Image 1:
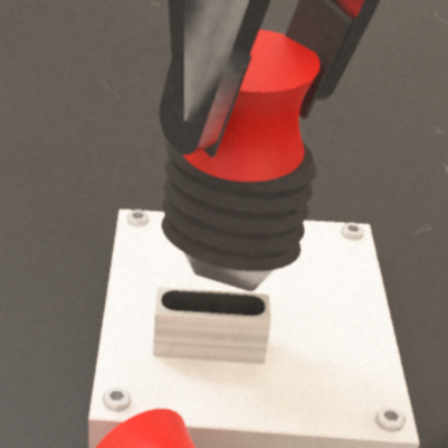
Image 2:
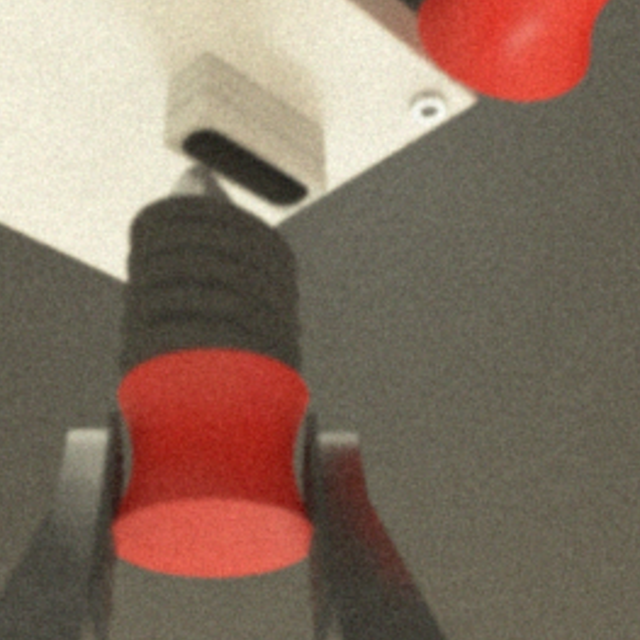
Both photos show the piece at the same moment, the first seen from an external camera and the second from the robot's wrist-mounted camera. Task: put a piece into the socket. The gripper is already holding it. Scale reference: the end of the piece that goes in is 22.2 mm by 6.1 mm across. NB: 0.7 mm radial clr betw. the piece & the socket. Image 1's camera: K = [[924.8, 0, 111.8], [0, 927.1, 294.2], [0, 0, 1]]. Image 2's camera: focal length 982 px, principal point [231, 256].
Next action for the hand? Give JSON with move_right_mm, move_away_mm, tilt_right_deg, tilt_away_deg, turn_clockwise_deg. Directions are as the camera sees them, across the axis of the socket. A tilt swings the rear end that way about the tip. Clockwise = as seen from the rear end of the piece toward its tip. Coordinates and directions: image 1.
{"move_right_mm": -2.0, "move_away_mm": -4.6, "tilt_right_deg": -1, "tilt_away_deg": 3, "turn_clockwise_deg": -20}

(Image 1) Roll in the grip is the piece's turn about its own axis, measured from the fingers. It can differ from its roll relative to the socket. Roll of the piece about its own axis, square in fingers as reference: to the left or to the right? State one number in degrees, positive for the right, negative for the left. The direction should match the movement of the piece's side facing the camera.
29

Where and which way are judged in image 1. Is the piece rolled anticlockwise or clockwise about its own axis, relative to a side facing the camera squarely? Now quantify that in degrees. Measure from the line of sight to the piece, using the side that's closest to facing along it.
15 degrees clockwise
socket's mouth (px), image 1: [213, 302]
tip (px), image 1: [224, 277]
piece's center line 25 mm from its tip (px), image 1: [236, 186]
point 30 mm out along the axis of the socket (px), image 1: [225, 189]
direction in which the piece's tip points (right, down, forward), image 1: [-0.02, 0.75, 0.66]
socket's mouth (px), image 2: [246, 169]
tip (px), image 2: [215, 196]
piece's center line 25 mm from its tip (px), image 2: [214, 335]
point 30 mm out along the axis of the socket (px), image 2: [243, 340]
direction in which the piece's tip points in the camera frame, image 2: [0.00, -0.80, 0.60]
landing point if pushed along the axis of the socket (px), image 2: [216, 176]
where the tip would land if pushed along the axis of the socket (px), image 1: [223, 291]

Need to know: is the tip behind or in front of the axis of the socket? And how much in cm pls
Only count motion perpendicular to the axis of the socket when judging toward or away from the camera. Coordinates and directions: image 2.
0.2 cm behind

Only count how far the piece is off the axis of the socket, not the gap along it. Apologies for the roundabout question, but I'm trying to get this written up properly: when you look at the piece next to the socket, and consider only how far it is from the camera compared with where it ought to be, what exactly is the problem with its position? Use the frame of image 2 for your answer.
It's too far from the camera

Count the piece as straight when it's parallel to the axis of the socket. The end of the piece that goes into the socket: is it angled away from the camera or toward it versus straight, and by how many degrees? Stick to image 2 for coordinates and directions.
Away from the camera, 2°

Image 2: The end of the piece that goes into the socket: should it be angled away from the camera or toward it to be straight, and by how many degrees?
Toward the camera, 2°
